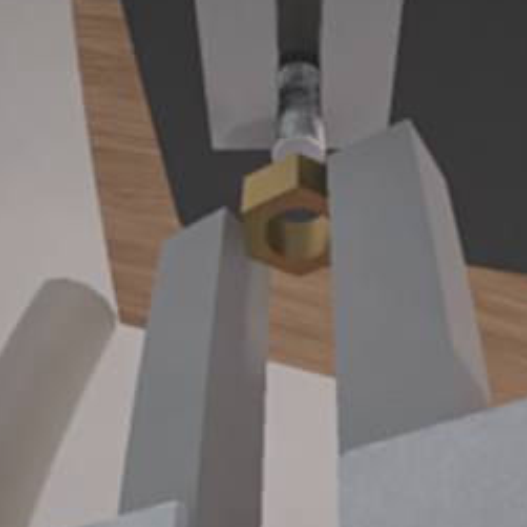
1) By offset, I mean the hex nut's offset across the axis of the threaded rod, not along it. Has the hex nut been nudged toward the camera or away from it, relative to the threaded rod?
Toward it
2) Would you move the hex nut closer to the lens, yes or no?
No
